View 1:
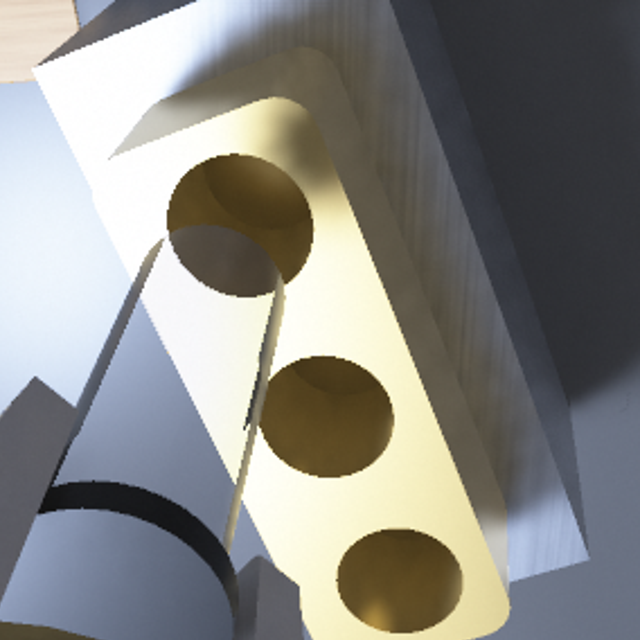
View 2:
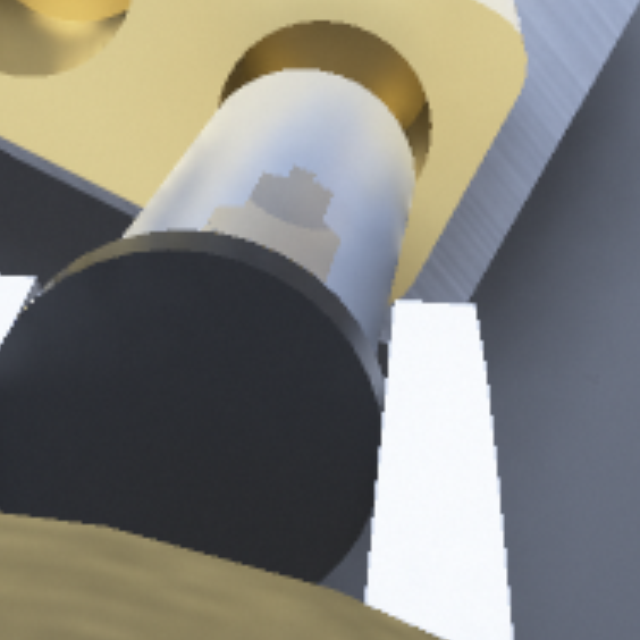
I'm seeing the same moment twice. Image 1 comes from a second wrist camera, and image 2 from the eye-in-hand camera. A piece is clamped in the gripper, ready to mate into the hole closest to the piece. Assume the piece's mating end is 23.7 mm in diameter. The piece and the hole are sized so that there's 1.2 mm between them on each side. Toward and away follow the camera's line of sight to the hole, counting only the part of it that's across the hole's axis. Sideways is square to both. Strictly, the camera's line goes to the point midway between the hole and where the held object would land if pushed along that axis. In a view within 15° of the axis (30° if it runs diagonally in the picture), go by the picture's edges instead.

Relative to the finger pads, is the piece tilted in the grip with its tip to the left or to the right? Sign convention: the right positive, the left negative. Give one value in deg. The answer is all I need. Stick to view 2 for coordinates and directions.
2
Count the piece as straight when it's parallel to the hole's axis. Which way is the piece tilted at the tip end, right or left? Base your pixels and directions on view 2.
Right
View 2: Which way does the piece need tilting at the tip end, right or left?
Left
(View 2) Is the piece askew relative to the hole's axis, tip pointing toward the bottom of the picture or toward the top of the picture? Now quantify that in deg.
Down, 1 deg
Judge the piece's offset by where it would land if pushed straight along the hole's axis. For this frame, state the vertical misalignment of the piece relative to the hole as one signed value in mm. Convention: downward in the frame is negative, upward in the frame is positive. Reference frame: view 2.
+1.2 mm
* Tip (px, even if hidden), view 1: (212, 293)
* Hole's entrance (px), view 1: (240, 227)
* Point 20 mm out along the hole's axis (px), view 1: (221, 268)
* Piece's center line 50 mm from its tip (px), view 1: (156, 457)
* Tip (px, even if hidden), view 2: (307, 175)
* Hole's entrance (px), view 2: (324, 127)
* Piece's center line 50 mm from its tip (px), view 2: (245, 307)
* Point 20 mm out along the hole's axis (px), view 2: (316, 167)
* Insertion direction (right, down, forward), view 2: [-0.08, -0.35, 0.93]
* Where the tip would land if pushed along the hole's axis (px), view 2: (320, 118)
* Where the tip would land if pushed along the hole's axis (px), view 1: (238, 234)
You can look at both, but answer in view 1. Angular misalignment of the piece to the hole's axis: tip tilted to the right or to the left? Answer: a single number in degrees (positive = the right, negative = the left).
-2
